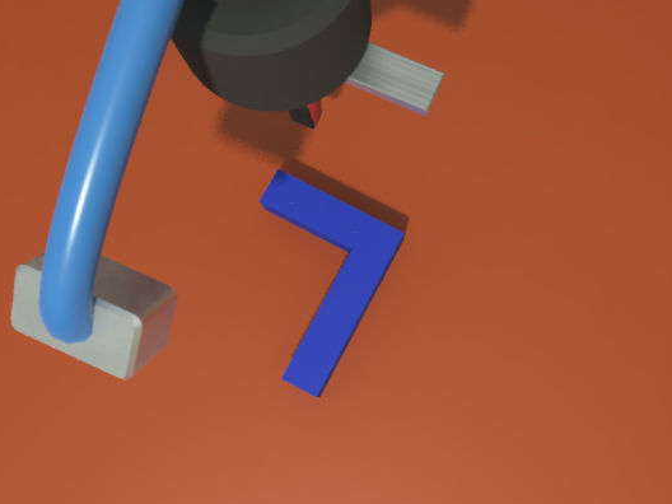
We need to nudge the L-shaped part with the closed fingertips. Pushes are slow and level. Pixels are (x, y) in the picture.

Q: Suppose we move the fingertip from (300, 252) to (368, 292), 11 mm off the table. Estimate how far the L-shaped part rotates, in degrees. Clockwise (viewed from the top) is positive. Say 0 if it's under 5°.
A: 0
